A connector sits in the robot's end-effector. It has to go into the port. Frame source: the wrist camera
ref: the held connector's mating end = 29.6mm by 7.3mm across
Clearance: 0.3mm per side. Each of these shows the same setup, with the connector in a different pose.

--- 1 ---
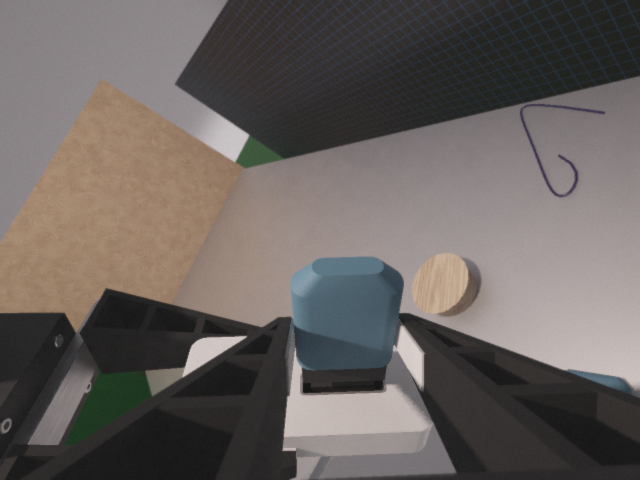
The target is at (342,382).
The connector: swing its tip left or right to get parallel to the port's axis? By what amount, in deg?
0°
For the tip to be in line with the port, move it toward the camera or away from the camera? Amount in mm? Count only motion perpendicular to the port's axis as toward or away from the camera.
0.0 mm
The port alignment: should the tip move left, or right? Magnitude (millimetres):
0.0 mm
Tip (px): (343,373)

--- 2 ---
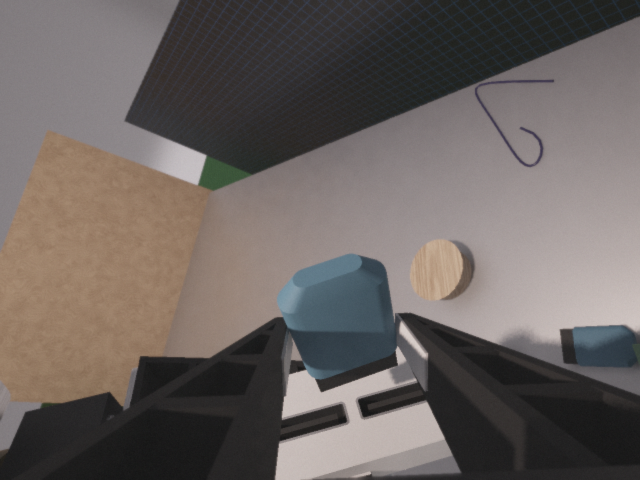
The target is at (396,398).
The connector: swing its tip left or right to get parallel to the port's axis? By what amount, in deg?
Left, 5°
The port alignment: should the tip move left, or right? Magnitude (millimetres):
Right, 14.3 mm
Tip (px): (356,370)

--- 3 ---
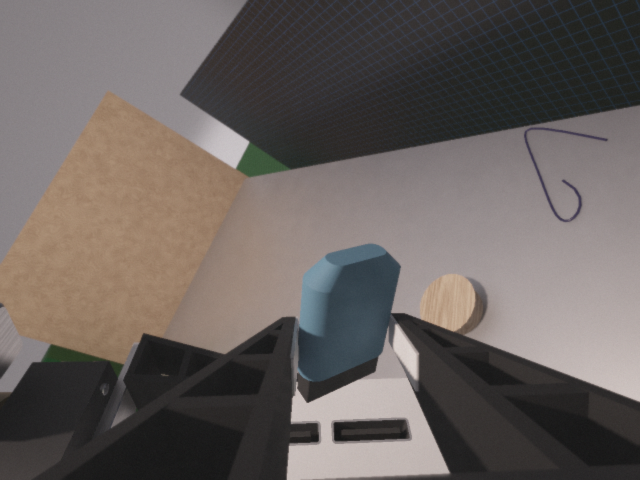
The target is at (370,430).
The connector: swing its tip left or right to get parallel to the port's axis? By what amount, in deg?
Right, 4°
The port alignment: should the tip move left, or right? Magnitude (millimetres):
Right, 14.0 mm
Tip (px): (337,379)

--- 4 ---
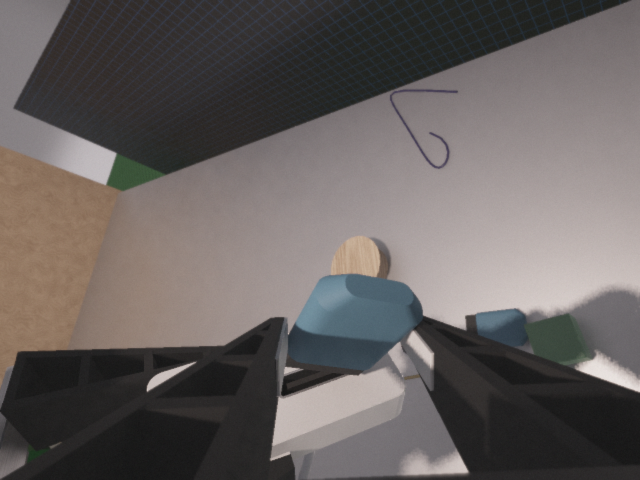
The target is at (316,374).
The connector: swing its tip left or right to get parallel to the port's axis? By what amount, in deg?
Right, 18°
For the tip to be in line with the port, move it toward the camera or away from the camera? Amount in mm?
Toward, 0.8 mm
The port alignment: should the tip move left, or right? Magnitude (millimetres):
Left, 1.9 mm
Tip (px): (321,362)

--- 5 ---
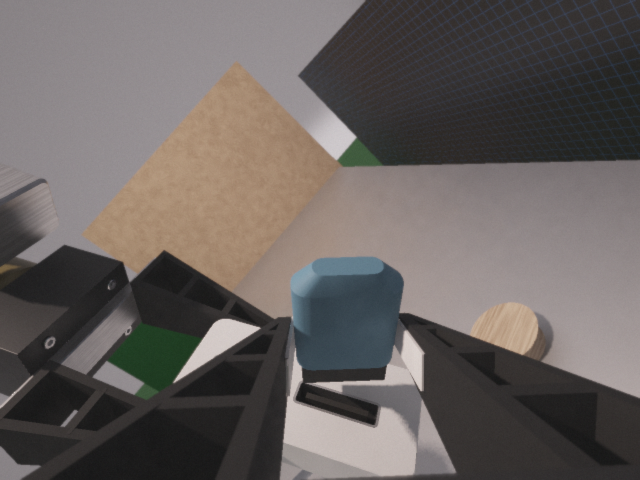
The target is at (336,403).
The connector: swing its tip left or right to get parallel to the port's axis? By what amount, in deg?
Left, 4°
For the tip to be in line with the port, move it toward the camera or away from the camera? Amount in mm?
Toward, 6.0 mm
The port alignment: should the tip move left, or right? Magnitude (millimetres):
Left, 0.6 mm
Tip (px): (343,373)

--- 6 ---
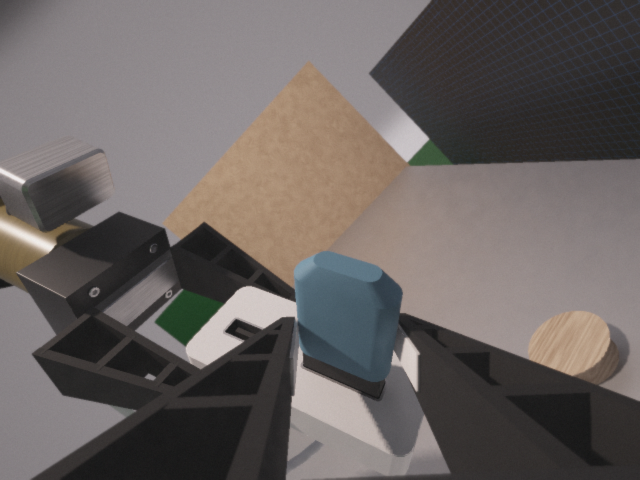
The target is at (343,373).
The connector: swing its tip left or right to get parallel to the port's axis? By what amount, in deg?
0°
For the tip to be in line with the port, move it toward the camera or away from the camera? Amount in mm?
0.0 mm
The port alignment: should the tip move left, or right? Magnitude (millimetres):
Right, 0.1 mm
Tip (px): (343,373)

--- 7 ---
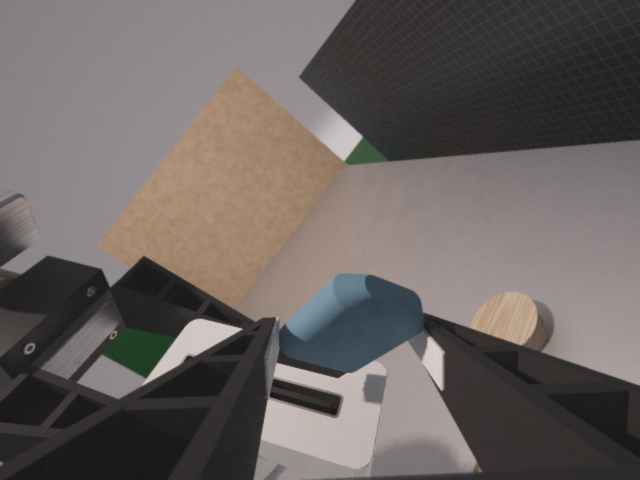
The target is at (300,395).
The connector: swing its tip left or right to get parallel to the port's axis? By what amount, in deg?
Right, 30°
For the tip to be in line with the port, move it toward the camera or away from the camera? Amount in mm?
Toward, 5.4 mm
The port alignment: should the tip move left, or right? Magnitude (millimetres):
Left, 2.4 mm
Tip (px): (304,360)

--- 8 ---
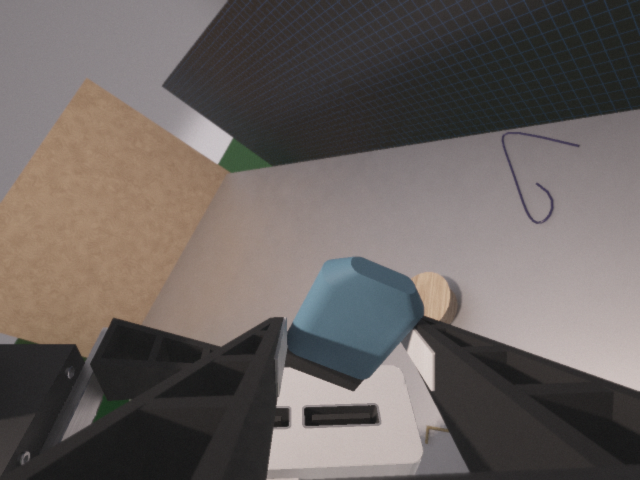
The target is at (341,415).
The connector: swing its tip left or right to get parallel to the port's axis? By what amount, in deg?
Right, 19°
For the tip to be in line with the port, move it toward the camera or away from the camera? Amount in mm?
Toward, 0.5 mm
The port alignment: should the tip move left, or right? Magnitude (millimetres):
Right, 10.6 mm
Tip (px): (318,369)
